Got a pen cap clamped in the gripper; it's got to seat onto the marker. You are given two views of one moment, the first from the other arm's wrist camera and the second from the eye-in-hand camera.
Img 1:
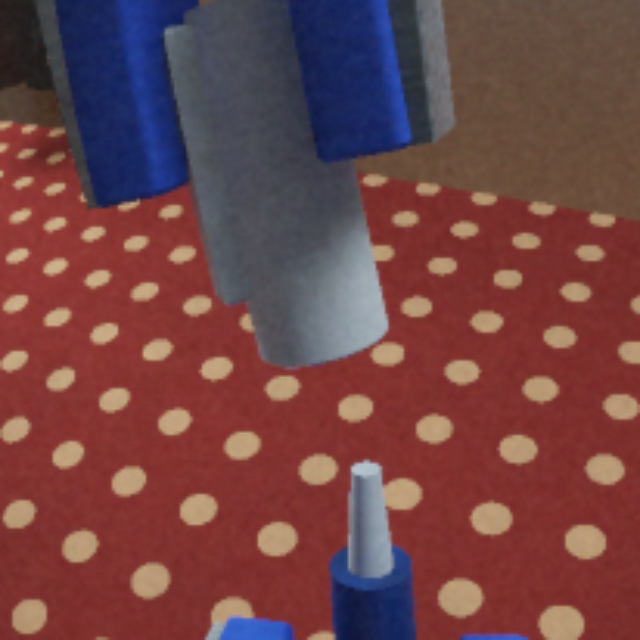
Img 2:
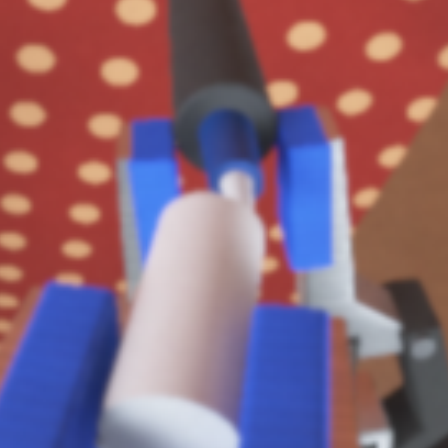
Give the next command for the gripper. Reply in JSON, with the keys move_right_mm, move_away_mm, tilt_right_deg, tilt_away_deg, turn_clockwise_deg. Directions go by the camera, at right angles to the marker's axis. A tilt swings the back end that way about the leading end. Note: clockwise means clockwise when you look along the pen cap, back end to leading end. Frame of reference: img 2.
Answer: {"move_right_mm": 4.1, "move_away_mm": 6.3, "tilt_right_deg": 11, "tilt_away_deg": -1, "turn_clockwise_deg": 0}
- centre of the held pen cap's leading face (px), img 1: (324, 341)
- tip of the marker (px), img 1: (366, 468)
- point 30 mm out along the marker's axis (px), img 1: (360, 117)
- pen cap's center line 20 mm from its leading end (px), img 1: (275, 123)
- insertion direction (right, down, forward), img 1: [-0.03, 0.97, 0.25]
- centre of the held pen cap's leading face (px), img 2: (211, 234)
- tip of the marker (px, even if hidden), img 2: (244, 226)
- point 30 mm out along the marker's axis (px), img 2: (279, 392)
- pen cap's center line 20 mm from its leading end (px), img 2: (186, 356)
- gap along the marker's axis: 9.5 mm
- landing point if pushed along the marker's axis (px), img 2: (206, 190)
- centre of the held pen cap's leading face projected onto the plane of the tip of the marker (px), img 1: (329, 435)

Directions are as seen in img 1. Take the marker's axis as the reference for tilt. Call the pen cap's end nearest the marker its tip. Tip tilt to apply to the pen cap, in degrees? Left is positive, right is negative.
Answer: +11°

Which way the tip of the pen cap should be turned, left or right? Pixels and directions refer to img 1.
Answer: It should be turned to the left.
